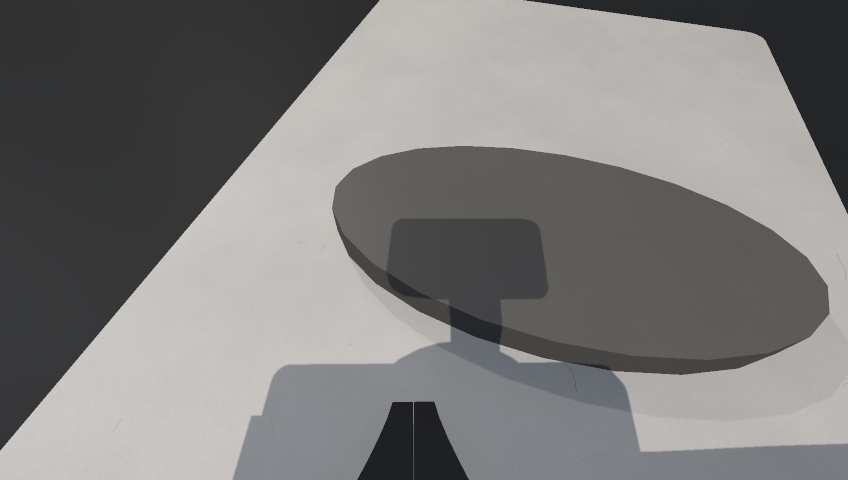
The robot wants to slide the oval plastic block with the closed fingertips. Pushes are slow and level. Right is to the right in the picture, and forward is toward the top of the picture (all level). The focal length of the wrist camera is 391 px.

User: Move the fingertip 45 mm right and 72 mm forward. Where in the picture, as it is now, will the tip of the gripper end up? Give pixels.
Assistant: [539, 213]

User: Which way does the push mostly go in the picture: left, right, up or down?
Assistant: up

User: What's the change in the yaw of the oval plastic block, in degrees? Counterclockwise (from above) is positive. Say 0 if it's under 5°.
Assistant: -18
